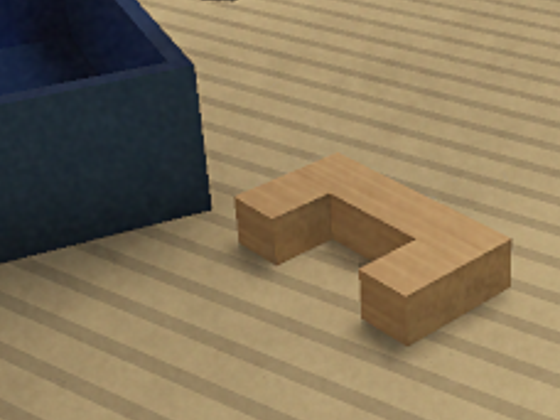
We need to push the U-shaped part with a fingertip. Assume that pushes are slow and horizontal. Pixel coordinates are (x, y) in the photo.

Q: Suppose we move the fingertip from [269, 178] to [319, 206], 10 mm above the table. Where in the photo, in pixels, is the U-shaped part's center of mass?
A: [378, 236]

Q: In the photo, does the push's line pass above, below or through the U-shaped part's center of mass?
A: Through it

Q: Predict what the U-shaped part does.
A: It slides along with almost no turn.
